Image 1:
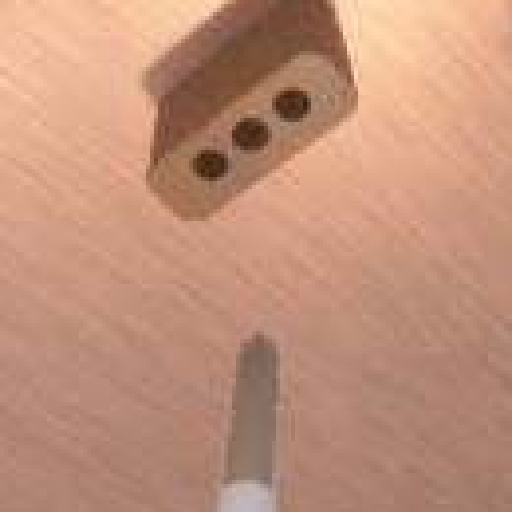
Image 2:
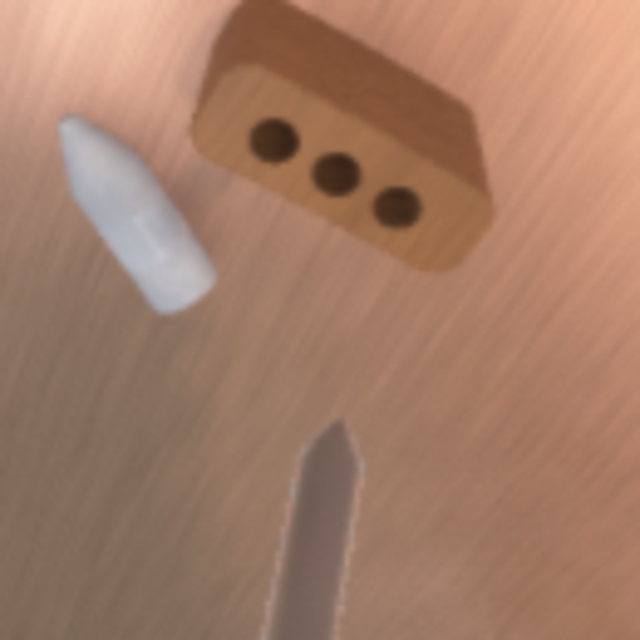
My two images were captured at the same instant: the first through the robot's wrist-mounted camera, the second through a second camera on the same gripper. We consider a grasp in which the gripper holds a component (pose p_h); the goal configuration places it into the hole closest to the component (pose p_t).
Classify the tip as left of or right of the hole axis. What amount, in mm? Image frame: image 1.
Right, 1.0 mm

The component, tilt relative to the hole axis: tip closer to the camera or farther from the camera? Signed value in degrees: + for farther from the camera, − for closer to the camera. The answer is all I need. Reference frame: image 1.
8

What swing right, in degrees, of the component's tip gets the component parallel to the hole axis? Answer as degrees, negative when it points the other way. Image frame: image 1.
-4

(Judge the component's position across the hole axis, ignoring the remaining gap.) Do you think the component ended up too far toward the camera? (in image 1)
No

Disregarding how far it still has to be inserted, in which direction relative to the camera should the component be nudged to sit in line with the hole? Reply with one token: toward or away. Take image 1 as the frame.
toward
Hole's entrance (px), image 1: [250, 135]
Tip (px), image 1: [260, 334]
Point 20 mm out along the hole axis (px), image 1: [251, 174]
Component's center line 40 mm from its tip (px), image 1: [248, 473]
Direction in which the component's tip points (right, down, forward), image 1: [0.07, -0.65, 0.76]
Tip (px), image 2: [338, 420]
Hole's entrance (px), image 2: [336, 174]
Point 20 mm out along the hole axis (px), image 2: [335, 225]
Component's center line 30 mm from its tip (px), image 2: [307, 596]
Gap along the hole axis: 77.0 mm
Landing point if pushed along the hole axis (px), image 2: [343, 168]
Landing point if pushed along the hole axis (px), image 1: [254, 140]

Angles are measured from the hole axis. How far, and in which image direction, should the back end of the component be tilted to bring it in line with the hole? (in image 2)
6° to the right

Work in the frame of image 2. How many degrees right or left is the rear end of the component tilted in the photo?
6° left.

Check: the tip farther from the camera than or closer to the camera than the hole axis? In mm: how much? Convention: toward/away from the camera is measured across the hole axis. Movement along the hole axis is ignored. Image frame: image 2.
Closer, 1.5 mm
